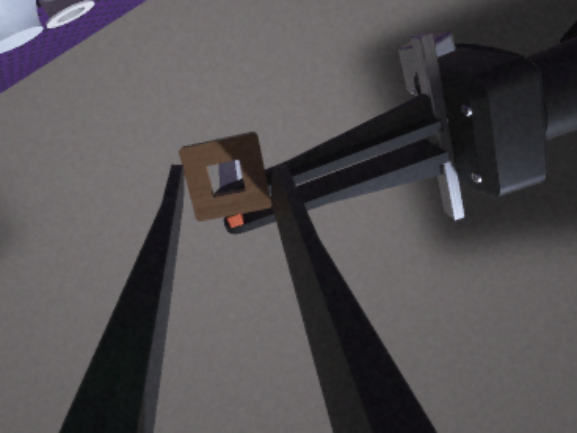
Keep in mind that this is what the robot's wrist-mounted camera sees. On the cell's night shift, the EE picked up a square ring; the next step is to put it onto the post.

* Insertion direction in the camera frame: [-0.01, -0.38, 0.93]
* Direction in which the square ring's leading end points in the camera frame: [0.03, -0.27, 0.96]
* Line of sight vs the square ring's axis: 18 degrees
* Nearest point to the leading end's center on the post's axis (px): [236, 234]
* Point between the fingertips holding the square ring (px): [228, 178]
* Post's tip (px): [235, 221]
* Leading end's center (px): [226, 175]
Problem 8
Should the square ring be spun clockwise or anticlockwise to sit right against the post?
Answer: anticlockwise
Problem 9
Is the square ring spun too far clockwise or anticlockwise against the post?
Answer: clockwise
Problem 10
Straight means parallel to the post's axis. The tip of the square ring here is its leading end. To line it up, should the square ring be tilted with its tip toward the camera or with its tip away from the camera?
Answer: Tilt it 7° with its tip toward the camera.
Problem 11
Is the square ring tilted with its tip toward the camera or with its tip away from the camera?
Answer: It's tilted 7° with its tip away from the camera.
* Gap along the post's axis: 11.8 mm
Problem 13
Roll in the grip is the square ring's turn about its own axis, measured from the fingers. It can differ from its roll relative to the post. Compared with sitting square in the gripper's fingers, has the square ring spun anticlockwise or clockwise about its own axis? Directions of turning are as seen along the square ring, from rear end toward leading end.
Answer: Anticlockwise
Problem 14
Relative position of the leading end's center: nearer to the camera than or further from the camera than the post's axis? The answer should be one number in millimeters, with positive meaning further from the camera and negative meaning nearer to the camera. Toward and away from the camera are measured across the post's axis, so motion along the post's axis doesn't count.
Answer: -30.1
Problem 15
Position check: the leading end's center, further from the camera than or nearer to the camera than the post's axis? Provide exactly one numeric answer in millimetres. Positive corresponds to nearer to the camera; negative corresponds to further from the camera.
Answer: 30.1
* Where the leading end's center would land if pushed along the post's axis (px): [225, 165]
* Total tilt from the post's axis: 7 degrees
